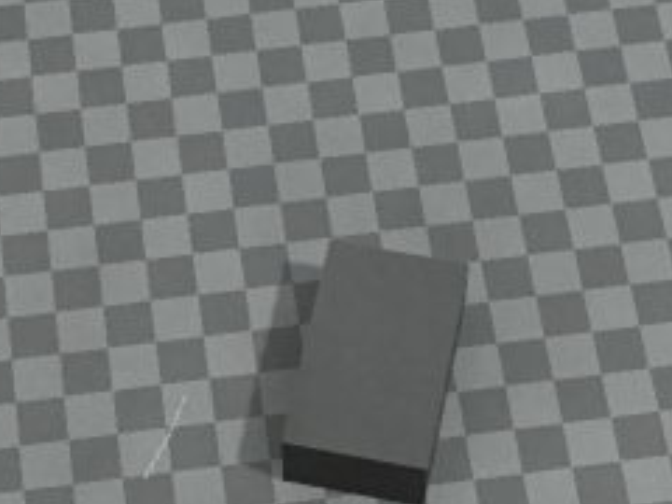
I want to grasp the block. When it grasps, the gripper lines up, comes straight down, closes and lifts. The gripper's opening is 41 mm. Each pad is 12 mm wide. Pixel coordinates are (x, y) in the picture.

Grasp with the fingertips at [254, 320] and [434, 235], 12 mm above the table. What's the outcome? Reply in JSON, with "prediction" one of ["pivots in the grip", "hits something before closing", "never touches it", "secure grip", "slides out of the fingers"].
{"prediction": "slides out of the fingers"}
